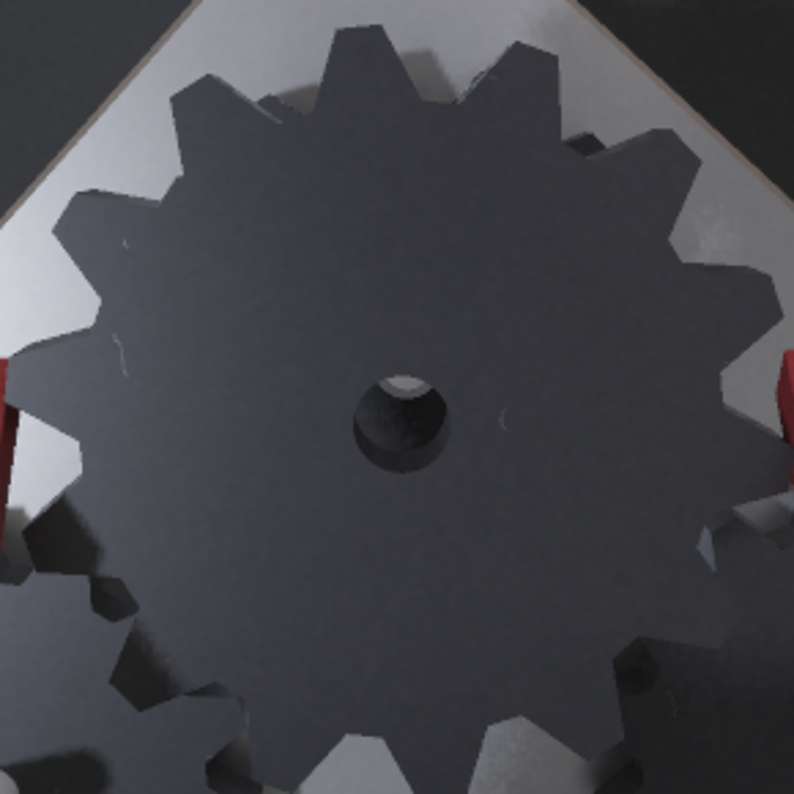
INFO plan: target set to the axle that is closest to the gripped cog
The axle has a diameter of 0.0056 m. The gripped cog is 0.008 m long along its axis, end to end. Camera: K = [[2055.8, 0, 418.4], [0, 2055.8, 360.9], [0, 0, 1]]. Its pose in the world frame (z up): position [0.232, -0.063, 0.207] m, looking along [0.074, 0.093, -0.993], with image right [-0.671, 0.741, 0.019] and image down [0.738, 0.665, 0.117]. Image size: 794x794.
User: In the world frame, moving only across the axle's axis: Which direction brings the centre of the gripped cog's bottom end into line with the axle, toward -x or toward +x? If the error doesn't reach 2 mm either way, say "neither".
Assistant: neither
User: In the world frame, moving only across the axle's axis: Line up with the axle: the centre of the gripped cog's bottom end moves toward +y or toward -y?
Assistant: +y
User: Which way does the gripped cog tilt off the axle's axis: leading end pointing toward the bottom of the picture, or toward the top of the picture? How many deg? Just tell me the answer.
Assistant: 0°
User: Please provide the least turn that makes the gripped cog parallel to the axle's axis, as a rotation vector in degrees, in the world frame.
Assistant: [0, 0, 0]
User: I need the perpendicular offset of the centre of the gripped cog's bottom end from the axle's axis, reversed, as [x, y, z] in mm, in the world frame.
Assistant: [-0.1, 1.0, 0.0]
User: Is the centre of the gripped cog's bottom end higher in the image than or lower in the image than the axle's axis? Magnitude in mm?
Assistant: Higher, 1 mm
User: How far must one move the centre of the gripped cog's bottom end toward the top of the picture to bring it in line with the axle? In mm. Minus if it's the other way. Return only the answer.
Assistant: -1
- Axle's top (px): [407, 365]
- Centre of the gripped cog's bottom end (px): [400, 406]
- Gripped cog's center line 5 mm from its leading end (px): [401, 417]
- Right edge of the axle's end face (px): [431, 365]
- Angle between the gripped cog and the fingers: 41°
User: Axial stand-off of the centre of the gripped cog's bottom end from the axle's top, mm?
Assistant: Can't tell exactly when looking along the axis: roughly 17 to 35 mm. A side view would settle it.
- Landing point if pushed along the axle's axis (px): [397, 358]
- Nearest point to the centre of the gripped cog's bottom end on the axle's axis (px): [412, 415]
